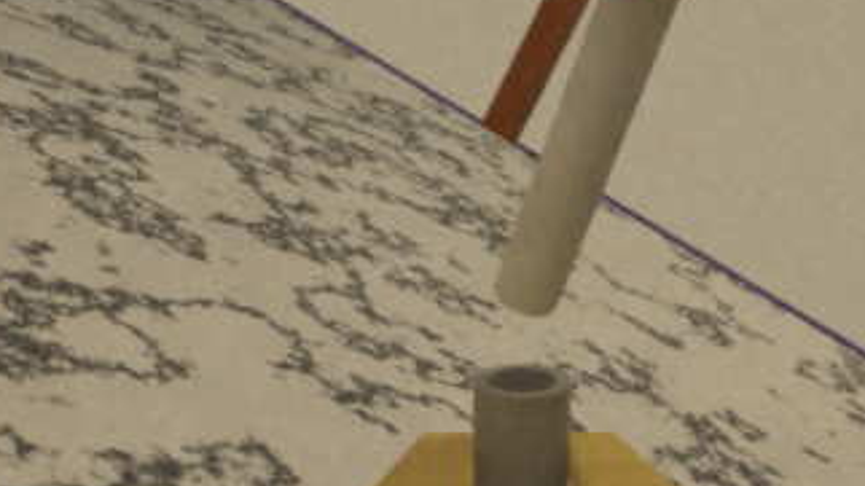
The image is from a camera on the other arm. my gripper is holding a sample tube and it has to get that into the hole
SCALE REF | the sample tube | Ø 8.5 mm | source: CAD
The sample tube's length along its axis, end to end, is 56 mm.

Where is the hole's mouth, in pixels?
[522, 380]
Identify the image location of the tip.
[523, 300]
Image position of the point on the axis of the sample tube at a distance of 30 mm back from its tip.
[608, 78]
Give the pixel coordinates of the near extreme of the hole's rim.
[522, 392]
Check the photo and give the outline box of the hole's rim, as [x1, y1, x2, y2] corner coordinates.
[486, 368, 557, 392]
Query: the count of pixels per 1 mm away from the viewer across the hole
2.7
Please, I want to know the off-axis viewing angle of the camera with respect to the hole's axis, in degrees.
70°
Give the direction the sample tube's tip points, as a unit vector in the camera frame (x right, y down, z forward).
[-0.31, 0.83, 0.47]
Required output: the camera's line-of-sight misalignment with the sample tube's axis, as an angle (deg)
65°
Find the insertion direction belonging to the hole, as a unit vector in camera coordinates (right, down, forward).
[0.00, 0.95, 0.31]
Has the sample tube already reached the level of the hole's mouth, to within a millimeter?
No
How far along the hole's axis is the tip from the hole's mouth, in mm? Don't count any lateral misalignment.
10.6 mm
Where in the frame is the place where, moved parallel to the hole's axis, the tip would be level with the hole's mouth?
[522, 380]
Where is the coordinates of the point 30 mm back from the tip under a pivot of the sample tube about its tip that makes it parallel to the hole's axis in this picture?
[525, 56]
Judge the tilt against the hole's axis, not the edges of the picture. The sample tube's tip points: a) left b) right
a
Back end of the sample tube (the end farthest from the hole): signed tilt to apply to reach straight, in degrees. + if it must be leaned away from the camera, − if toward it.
10°
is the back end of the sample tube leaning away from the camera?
no
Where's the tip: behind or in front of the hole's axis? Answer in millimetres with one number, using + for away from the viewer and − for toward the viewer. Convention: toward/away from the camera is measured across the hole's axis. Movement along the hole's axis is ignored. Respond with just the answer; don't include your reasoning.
0.0
